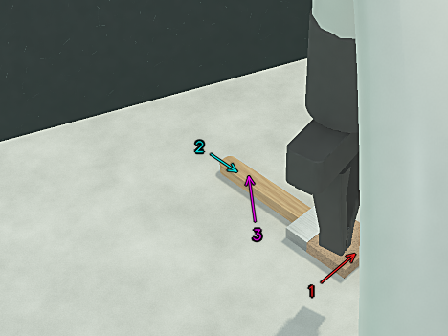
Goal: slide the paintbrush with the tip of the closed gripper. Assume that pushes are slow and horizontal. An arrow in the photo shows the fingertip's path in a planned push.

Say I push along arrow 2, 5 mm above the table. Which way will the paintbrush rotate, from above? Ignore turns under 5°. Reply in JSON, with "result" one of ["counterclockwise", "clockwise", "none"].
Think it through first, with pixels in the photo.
The push goes from [211, 154] to [236, 171].
In the photo, it goes mostly right.
The center of mass is at [306, 218].
The push's line passes through the center of mass.
Pushing right, through the center of mass, slides it with almost no turn.
Answer: {"result": "none"}
